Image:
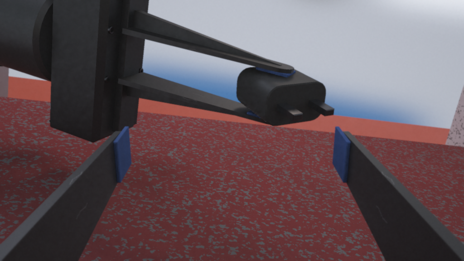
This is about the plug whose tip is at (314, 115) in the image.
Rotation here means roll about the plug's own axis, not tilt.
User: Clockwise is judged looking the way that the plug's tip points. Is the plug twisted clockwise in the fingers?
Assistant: yes
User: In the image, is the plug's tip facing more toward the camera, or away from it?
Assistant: toward
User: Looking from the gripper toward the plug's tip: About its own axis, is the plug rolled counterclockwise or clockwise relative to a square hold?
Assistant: clockwise
